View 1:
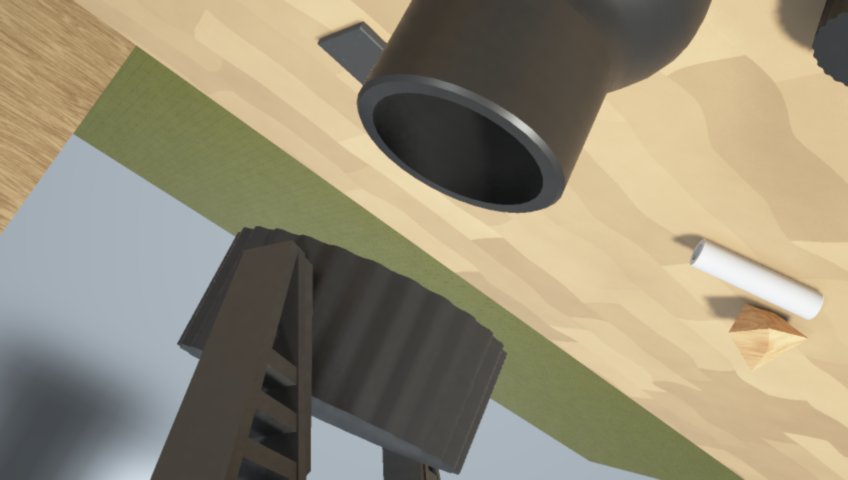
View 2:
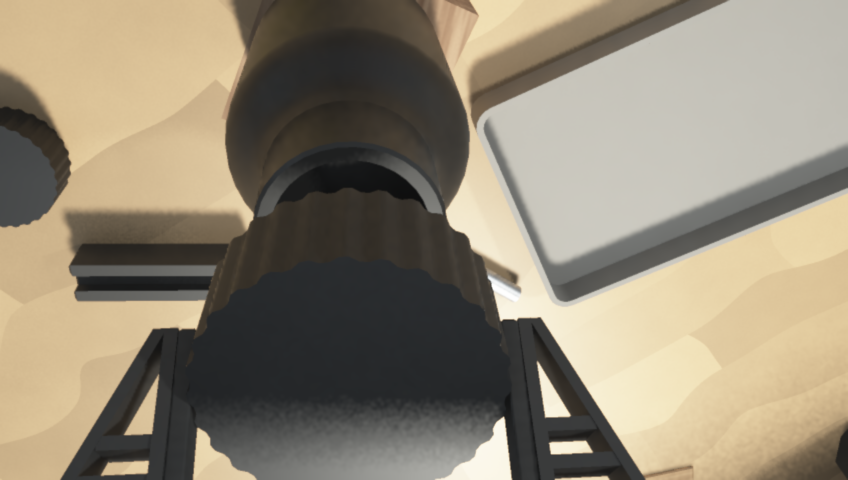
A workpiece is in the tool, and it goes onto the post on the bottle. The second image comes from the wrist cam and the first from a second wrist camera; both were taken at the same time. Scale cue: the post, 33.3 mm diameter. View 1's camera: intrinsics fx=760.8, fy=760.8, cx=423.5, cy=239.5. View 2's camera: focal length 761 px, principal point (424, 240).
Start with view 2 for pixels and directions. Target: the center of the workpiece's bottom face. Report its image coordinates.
(353, 313)

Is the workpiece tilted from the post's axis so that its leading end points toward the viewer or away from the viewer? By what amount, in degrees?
1 deg toward

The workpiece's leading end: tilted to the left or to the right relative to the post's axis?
right

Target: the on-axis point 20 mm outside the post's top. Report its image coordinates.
(352, 300)

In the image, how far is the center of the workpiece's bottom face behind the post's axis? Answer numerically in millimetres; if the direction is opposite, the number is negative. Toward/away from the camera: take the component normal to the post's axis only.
-1.5

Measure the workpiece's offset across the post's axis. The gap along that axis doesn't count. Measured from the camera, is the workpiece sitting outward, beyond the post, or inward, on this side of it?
Inward

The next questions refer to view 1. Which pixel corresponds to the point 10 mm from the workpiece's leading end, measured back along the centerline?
(339, 367)

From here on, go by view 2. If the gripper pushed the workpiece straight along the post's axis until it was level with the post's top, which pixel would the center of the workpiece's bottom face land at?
(351, 225)

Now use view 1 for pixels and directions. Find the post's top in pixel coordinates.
(455, 153)

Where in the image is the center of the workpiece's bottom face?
(370, 300)

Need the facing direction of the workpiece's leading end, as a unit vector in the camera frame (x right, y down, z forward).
[0.40, -0.87, 0.31]

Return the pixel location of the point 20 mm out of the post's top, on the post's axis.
(396, 270)

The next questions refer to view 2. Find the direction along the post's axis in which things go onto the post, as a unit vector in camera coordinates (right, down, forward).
[-0.09, -0.50, 0.86]

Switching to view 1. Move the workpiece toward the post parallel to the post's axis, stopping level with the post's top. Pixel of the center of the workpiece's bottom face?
(446, 150)

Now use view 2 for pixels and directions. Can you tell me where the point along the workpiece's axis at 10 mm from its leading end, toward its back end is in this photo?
(352, 359)

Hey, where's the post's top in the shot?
(351, 233)

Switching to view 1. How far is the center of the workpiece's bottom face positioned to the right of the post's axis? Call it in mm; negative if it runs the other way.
-1.3
